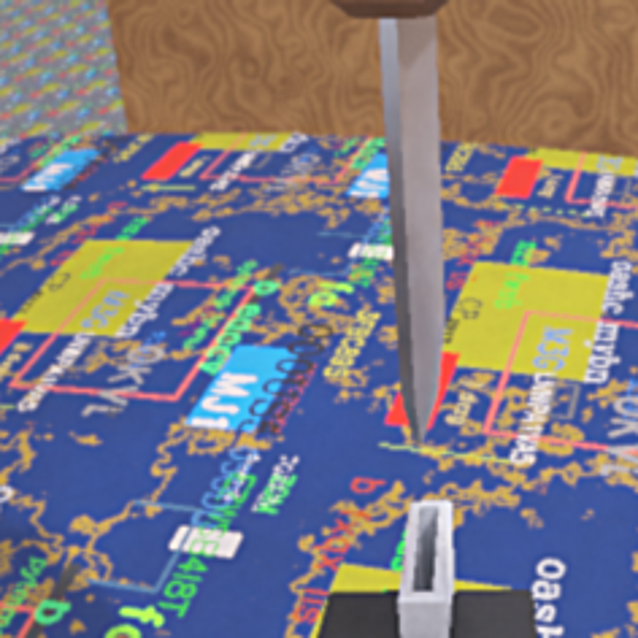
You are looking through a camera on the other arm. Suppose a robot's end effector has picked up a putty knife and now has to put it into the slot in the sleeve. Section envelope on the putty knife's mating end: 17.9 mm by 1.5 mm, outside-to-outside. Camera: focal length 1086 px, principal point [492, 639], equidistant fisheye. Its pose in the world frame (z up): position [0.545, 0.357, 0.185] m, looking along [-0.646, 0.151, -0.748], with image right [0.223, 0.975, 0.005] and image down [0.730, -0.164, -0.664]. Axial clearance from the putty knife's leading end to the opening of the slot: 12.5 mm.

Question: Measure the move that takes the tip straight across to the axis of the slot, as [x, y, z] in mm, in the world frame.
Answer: [7.5, -1.8, 1.6]

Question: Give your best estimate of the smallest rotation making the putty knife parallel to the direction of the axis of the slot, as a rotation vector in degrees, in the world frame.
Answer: [-2, -9, 0]

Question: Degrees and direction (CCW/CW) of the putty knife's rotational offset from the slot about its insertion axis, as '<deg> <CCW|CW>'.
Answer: 8 CW

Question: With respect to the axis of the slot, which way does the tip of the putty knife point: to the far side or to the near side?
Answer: Far side

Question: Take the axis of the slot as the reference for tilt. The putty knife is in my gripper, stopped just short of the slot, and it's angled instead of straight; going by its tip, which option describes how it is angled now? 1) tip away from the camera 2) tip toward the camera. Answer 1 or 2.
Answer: 1

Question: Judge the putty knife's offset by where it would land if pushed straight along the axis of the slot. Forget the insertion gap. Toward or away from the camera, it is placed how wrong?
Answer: Too far away from the camera

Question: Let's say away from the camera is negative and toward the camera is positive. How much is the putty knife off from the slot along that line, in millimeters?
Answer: -8 mm

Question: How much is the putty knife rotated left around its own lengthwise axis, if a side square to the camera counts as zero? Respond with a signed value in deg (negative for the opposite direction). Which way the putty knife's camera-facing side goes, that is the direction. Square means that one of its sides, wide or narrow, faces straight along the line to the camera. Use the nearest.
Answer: 12

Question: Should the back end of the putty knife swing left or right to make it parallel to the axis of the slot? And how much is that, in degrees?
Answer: Right, 1°

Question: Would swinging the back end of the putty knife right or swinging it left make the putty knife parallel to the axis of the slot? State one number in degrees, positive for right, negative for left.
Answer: 1

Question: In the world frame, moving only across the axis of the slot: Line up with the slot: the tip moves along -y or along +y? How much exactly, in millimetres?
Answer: -y, 2 mm
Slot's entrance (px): [426, 546]
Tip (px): [427, 419]
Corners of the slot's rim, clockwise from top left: [420, 506], [439, 505], [433, 591], [411, 591]
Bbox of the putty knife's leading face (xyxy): [415, 395, 438, 445]
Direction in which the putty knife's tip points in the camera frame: [0.00, 0.70, 0.72]
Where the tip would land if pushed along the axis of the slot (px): [430, 511]
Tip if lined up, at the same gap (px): [422, 450]
